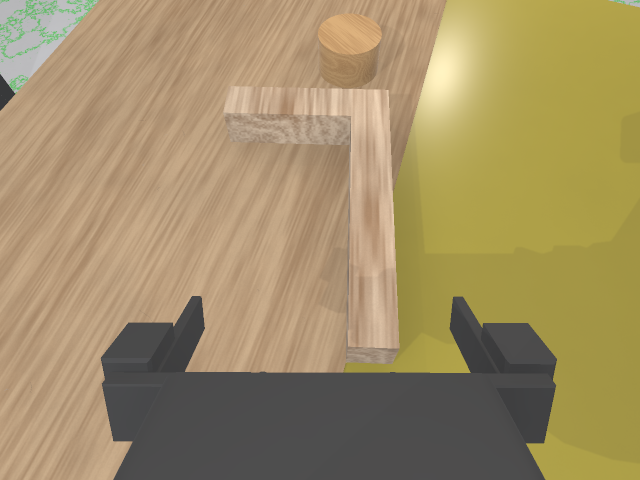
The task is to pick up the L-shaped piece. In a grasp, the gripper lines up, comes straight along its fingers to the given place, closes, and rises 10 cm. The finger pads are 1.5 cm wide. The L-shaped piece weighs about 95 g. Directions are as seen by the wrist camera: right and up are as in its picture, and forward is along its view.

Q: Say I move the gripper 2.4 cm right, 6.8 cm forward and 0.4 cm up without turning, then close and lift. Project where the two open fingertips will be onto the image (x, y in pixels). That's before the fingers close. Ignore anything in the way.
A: (281, 285) and (459, 285)

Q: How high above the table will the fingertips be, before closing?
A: 1.1 cm

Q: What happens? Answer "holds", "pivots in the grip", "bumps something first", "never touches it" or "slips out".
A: holds
